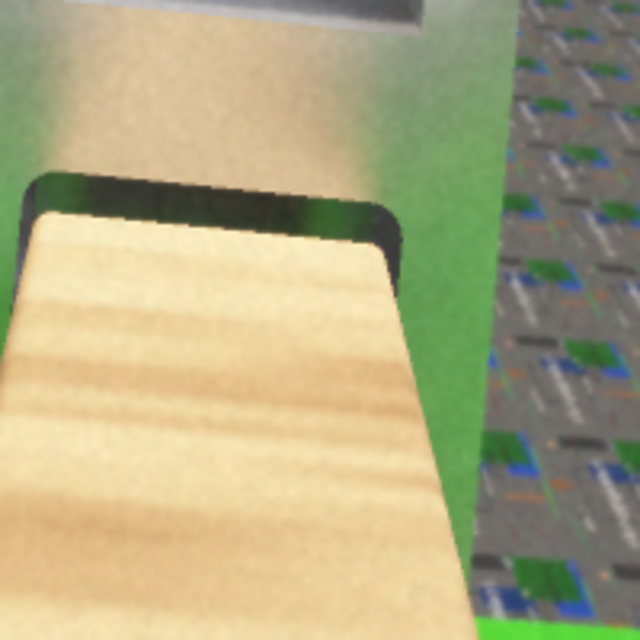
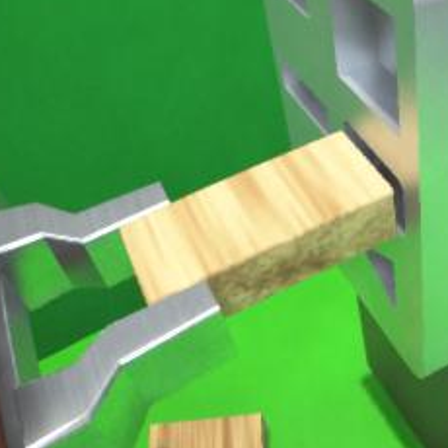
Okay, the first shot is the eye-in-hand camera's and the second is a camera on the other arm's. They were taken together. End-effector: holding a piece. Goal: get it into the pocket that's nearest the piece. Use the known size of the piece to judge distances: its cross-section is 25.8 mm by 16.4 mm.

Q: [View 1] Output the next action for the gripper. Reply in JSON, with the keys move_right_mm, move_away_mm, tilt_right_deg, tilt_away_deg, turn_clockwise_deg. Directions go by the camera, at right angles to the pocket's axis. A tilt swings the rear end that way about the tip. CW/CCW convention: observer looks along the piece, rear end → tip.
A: {"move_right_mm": 0.2, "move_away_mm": -0.7, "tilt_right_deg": 0, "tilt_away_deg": 0, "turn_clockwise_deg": 0}
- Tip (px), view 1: (199, 338)
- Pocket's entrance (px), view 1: (203, 315)
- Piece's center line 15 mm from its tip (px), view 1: (199, 510)
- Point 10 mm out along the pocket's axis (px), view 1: (202, 417)
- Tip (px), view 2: (368, 182)
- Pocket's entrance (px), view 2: (374, 178)
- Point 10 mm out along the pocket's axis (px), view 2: (337, 194)
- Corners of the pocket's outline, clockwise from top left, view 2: (343, 117), (402, 184), (405, 241), (350, 174)
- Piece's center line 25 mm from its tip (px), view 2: (274, 224)
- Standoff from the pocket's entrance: 1 mm
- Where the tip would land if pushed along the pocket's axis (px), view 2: (373, 180)
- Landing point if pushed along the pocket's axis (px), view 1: (199, 325)

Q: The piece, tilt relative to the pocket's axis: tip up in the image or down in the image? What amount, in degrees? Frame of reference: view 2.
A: 0°
